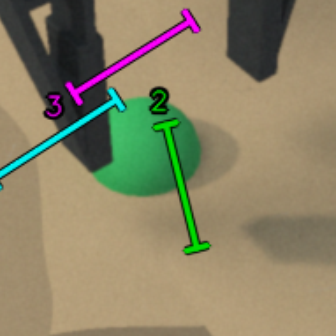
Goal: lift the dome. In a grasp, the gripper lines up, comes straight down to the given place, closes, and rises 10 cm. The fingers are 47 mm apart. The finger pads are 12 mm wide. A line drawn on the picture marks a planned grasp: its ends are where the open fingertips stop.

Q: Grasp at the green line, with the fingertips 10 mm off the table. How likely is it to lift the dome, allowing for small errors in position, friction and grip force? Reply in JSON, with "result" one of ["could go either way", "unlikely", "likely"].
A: {"result": "unlikely"}
